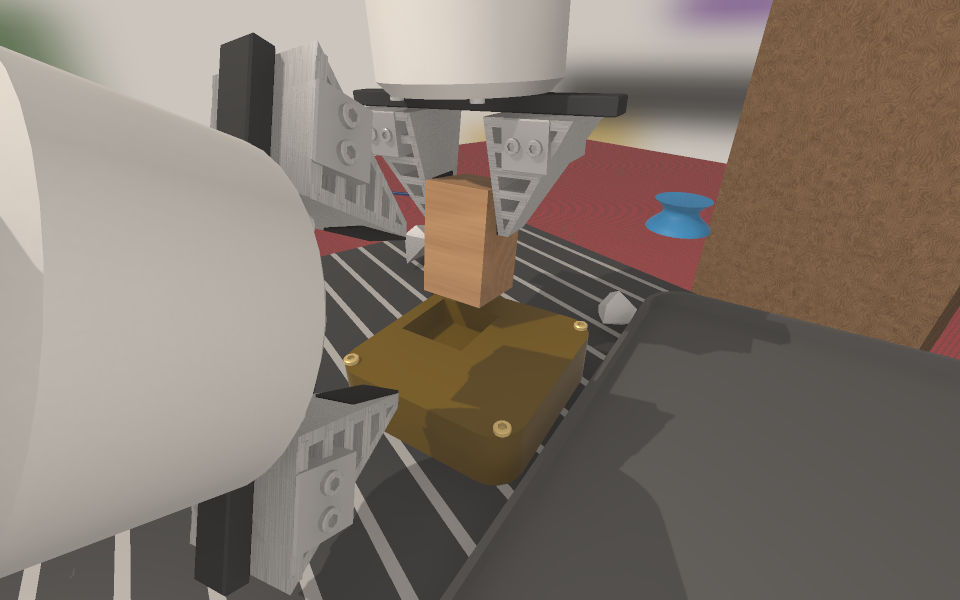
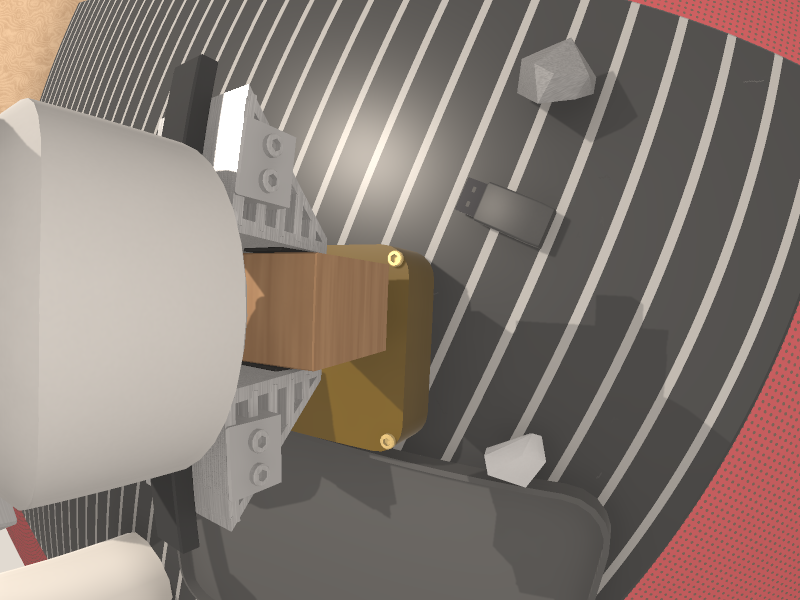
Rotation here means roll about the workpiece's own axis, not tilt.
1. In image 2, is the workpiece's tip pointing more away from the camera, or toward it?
away
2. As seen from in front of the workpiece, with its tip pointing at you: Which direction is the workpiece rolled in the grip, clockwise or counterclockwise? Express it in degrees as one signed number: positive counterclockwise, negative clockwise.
-0.1
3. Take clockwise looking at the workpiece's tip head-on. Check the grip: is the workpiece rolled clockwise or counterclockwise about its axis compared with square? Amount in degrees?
clockwise, 0.1°
